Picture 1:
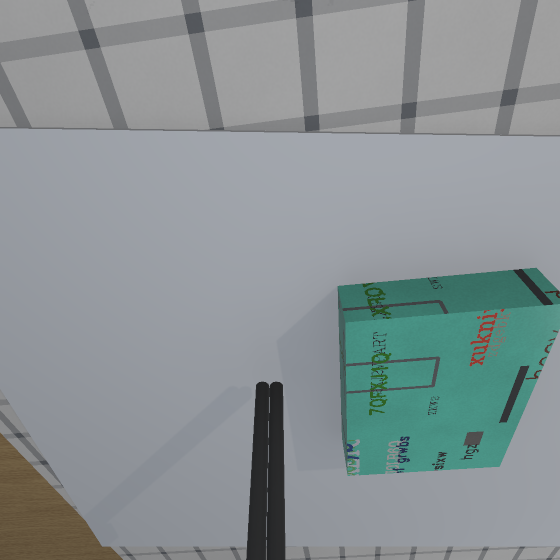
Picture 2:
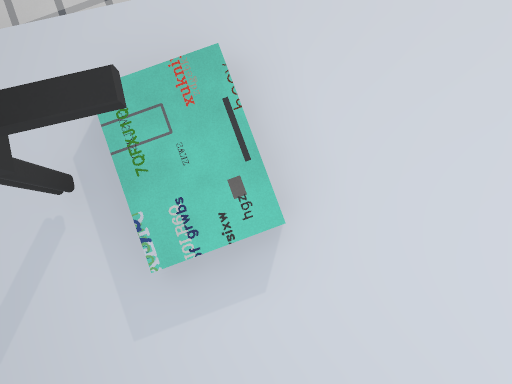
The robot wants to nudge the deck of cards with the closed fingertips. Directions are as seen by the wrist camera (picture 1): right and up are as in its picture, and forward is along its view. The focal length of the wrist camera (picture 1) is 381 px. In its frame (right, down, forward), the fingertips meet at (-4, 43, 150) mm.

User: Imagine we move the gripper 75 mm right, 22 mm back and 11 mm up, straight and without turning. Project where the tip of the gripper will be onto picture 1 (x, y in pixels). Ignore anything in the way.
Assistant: (492, 376)

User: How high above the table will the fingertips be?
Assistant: 24 mm

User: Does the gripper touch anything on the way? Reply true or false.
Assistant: true

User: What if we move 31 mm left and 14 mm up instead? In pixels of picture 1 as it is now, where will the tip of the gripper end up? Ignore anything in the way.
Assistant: (191, 354)
